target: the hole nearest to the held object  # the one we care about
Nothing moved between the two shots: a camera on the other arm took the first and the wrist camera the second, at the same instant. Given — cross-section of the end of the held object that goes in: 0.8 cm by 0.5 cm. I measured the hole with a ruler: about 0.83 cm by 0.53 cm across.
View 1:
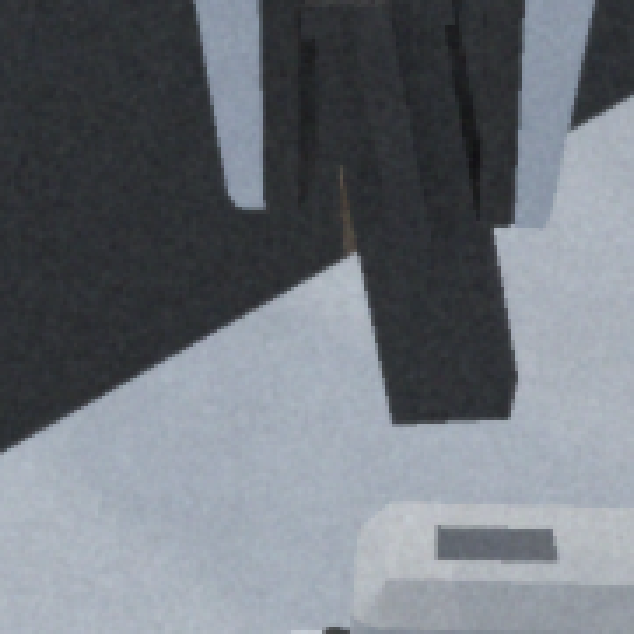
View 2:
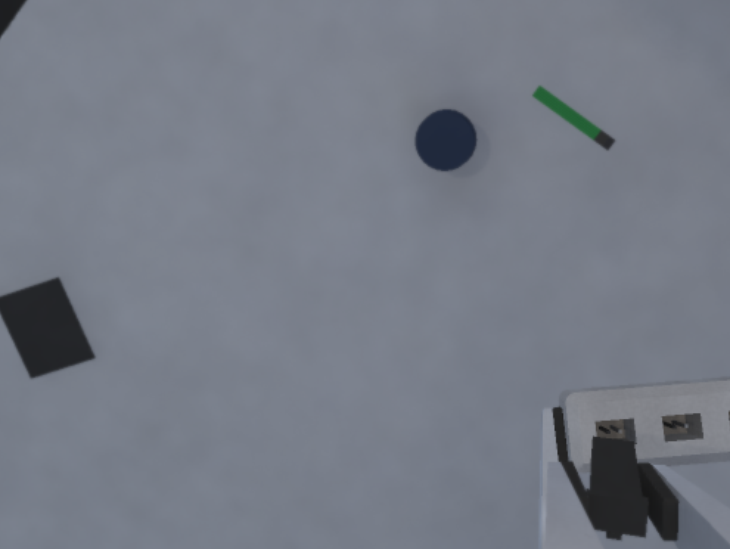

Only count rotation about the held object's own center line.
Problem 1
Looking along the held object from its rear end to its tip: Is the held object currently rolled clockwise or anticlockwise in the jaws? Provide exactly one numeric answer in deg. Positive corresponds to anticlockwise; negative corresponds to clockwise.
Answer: -3
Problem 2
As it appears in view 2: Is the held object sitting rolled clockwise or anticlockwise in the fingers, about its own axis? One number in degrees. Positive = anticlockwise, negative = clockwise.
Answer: -3
